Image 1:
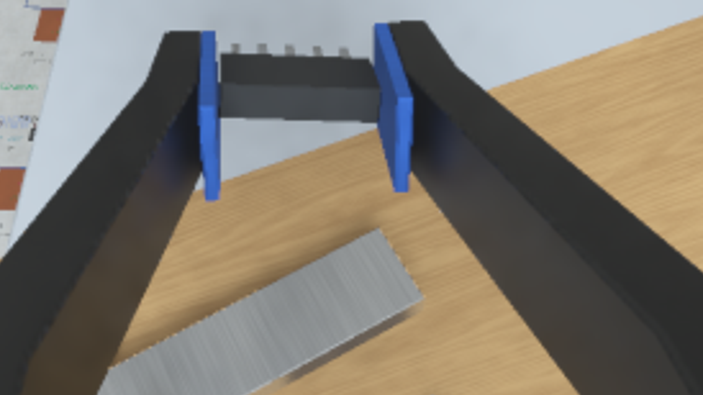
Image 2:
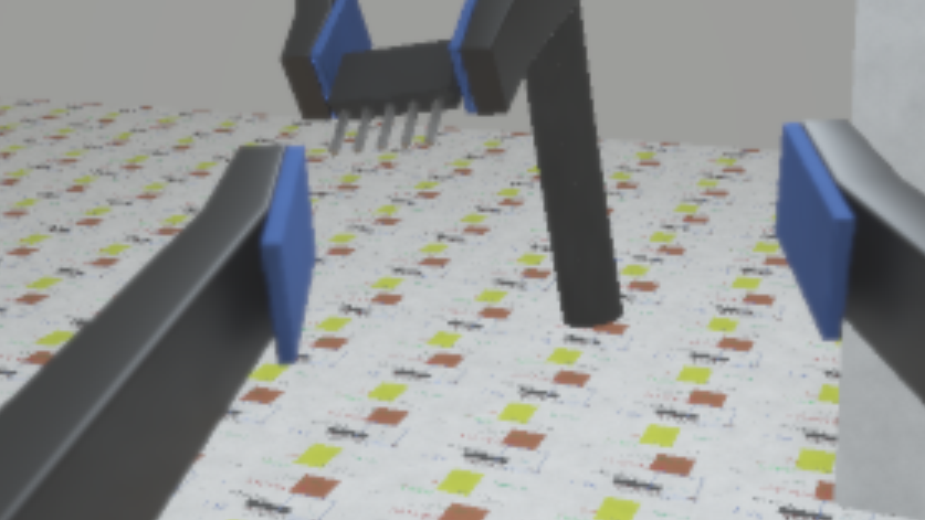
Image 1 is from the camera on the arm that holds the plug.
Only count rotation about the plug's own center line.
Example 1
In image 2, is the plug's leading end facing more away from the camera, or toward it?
Toward
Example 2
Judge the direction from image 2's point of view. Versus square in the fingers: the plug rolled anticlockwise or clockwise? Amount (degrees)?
Anticlockwise, 5°
